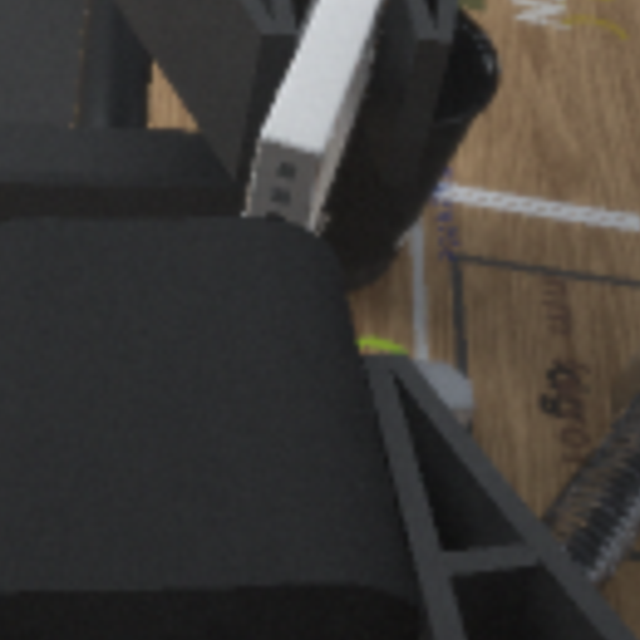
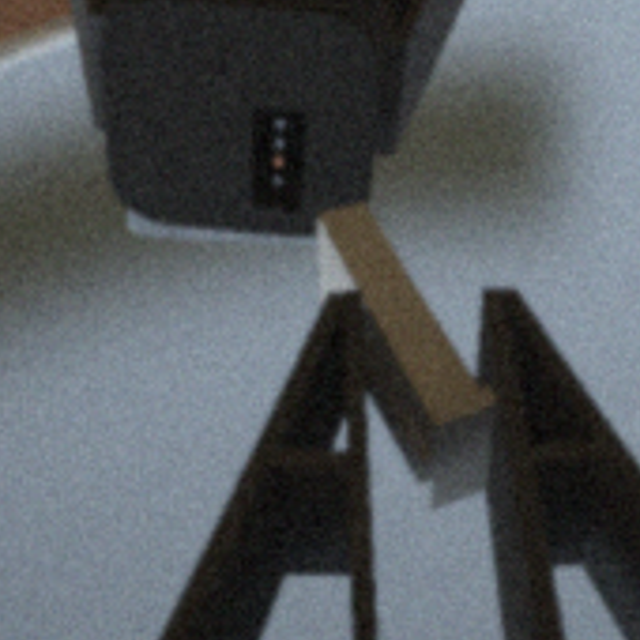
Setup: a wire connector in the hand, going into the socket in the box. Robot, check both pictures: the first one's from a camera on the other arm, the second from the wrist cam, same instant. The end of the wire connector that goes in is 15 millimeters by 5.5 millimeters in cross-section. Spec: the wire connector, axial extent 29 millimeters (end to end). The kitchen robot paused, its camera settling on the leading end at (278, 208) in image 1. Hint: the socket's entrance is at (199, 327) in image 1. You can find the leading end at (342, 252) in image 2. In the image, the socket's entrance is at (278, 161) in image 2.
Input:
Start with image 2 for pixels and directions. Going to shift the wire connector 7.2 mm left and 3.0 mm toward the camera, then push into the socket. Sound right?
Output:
No. Swing the wire connector's rear end 22° left, pivoting on its leading end. Twist it 4° clockwise, as seen from its rear end. Then make that move, and push it straight in.
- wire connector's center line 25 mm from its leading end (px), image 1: (344, 42)
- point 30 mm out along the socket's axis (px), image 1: (174, 96)
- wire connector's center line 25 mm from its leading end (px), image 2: (446, 432)
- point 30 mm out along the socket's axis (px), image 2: (265, 372)
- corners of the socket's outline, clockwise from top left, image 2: (253, 108), (307, 112), (301, 211), (250, 207)
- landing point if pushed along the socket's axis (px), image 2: (342, 184)
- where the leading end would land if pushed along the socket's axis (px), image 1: (294, 300)
